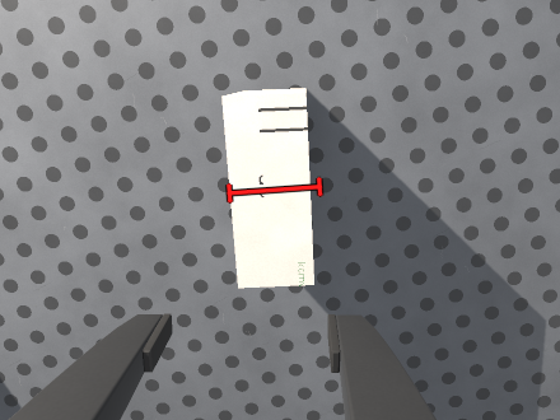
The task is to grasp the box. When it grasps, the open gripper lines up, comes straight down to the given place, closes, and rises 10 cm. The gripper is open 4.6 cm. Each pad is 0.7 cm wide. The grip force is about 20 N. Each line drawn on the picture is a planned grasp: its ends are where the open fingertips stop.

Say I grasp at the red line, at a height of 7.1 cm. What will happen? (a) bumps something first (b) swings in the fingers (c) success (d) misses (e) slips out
c
